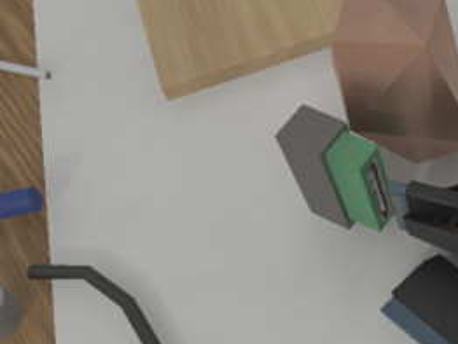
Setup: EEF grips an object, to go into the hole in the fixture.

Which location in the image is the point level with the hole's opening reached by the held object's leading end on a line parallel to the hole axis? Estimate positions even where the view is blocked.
(383, 199)

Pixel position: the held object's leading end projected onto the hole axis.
(391, 197)

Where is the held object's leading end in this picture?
(395, 205)

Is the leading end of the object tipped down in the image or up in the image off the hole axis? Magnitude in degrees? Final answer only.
9° down

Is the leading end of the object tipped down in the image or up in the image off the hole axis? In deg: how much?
9° down

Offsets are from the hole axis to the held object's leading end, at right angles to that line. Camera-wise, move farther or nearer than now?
Nearer

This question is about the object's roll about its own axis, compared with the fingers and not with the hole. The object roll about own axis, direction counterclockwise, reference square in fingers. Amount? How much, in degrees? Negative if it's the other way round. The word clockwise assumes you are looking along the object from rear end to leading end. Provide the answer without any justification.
24

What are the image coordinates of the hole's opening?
(379, 191)

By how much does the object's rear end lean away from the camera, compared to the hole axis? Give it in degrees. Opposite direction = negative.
8

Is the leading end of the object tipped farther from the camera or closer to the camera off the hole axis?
Closer
